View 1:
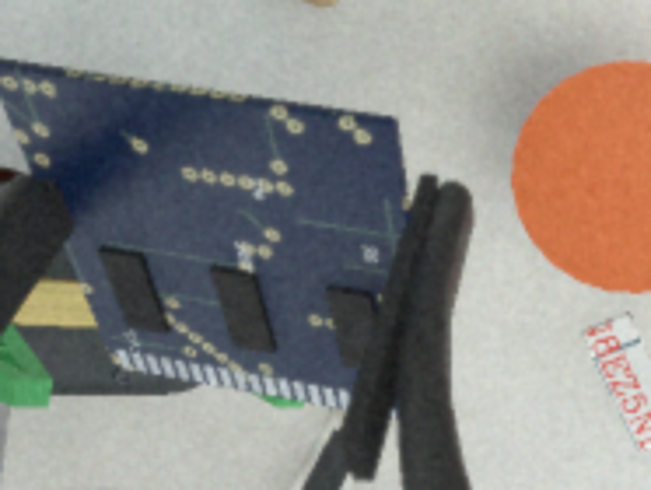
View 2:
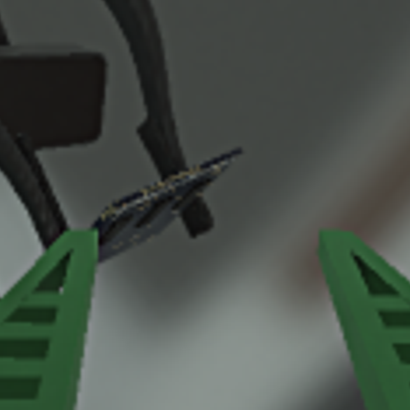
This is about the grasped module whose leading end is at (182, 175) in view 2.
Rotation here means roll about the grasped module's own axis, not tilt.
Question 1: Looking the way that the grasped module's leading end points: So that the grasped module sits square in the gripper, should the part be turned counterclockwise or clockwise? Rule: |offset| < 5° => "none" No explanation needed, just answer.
Counterclockwise

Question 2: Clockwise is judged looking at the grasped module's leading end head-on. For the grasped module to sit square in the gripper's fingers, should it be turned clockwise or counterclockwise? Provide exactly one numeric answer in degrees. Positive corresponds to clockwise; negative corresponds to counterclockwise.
+10

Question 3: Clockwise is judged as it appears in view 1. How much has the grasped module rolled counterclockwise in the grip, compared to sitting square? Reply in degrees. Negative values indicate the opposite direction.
-10

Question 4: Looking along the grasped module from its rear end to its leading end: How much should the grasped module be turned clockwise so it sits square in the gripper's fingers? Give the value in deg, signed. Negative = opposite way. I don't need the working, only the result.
-10
